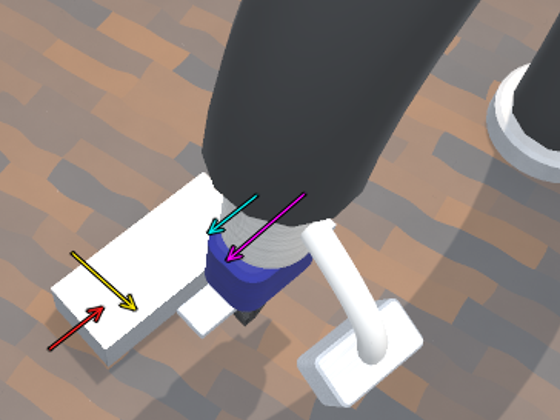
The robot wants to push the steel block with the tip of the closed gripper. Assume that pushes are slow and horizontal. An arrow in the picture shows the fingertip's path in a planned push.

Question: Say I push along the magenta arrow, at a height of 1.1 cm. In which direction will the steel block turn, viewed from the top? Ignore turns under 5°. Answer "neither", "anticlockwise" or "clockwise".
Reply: clockwise
